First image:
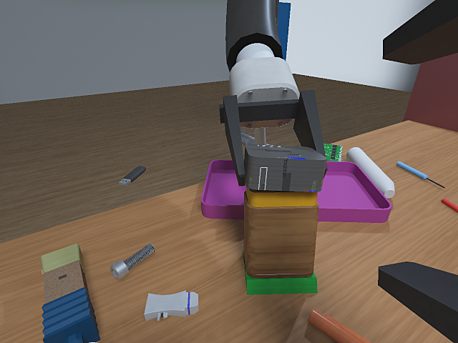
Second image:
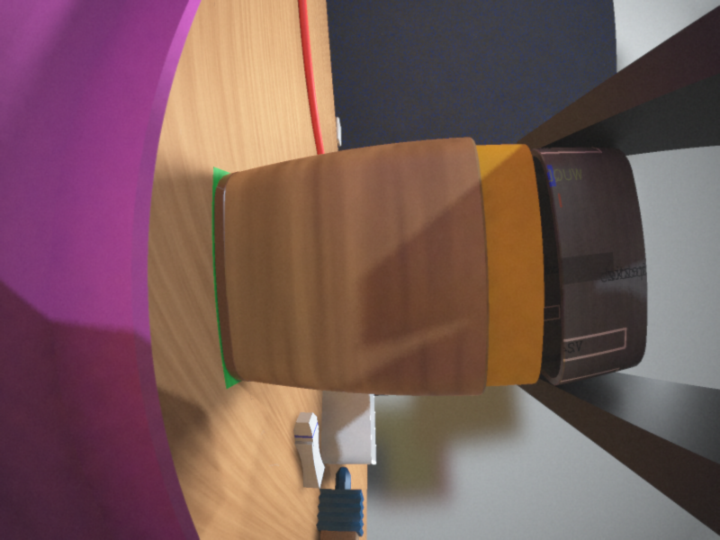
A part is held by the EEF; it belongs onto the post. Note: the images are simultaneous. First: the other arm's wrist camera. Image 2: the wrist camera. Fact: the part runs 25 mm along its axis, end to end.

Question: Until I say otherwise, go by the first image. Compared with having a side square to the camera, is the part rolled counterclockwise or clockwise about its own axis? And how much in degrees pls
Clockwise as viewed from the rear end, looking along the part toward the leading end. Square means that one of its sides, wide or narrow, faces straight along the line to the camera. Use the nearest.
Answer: 14 degrees counterclockwise

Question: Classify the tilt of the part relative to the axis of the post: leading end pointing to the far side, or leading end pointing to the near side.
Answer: far side

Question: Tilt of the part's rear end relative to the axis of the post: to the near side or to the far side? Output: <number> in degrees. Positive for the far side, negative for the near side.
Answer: -2

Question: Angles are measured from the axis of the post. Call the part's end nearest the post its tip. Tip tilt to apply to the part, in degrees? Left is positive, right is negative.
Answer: -4°

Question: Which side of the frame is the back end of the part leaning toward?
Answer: Right

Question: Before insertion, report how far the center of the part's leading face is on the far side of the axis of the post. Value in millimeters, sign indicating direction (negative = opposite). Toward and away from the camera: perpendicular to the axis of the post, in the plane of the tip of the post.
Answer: -5.7

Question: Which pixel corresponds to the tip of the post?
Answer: [279, 184]

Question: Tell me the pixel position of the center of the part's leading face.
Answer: [279, 180]

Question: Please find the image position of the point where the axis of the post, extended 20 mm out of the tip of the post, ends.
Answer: [280, 161]

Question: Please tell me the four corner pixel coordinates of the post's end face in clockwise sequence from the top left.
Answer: [245, 177], [304, 176], [320, 191], [250, 192]

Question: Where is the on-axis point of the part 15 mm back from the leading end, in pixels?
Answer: [281, 163]

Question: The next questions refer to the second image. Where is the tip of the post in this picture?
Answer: [519, 263]

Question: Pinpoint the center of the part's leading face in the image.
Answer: [530, 267]

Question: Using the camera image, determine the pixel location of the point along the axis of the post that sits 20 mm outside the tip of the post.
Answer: [584, 261]

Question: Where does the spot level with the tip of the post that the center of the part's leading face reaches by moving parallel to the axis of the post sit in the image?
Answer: [515, 268]

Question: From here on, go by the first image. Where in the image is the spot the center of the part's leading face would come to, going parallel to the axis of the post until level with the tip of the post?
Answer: [279, 186]
